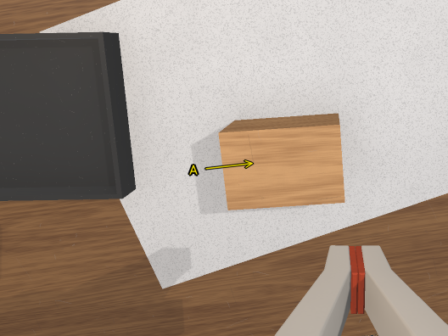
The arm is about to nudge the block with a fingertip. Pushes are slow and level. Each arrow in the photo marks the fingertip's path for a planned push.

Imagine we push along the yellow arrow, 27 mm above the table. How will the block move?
It slides along with almost no turn.

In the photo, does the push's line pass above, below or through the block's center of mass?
Through it

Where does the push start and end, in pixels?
From (205, 168) to (252, 163)
